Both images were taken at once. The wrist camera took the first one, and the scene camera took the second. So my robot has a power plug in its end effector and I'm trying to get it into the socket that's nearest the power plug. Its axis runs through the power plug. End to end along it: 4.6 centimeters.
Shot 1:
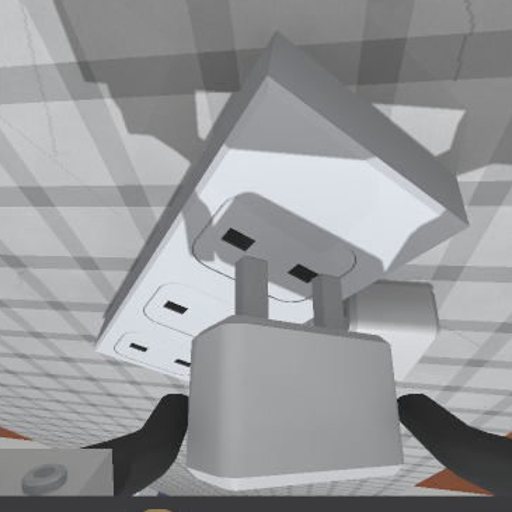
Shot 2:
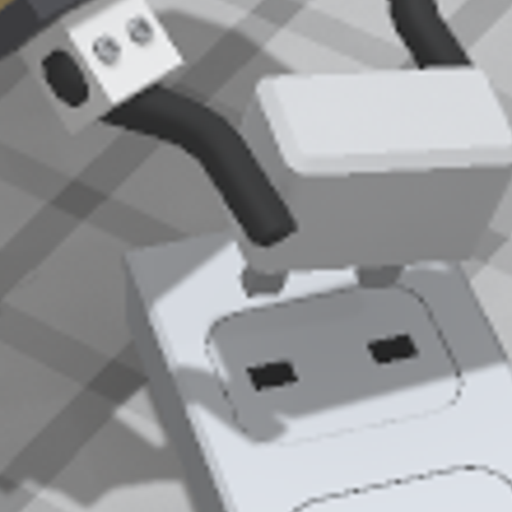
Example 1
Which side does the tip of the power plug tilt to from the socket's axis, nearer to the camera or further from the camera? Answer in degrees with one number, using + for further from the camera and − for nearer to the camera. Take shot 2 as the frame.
5
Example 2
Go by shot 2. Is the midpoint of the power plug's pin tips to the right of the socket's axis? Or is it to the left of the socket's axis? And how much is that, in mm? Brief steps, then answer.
Tip at [316, 284], socket at [332, 362]
Gap along the axis ≈ 9.7 mm
Pushed straight in, it lands at [316, 324]
Its miss has a component of 16.0 px to the left
Scale that way ≈ 5.74 px/mm
Offset = 16.0 / 5.74 = 2.8 mm
=> 2.8 mm left
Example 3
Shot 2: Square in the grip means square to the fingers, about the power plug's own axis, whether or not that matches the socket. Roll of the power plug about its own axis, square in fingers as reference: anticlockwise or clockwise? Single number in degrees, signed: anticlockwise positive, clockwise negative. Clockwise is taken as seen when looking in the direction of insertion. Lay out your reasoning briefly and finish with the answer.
Across its tip, its midline runs from [242, 289] to [389, 279]
Square in the fingers, that would run from [263, 320] to [367, 249]
So it's rolled about 29° clockwise
=> -29
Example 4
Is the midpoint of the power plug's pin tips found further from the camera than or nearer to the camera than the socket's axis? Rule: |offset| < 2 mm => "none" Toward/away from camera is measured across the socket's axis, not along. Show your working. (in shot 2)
Shot 2: tip at [316, 284], socket at [332, 362]
Shot 1: tip at [290, 269], socket at [272, 257]
Let g be the gap along the axis, d the offset away from shot 2's camera, and s the offset to the right in shot 2
s ≈ -2.8 mm
In shot 2 it looks 13.2 mm out along the axis: 0.69 g + 0.72 d = 13.2
In shot 1 it looks 2.2 mm out along the axis: 0.76 g - 0.43 d + 0.48 s = 2.2
Solving: g = 9.7 mm, d = 9.0 mm
=> further
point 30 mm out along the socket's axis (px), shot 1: [260, 356]
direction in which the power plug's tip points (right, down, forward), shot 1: [0.00, -0.96, 0.29]
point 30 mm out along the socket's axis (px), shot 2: [332, 236]
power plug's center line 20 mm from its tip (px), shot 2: [349, 211]
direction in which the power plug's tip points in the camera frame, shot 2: [-0.20, 0.75, 0.63]
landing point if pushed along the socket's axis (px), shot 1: [293, 239]
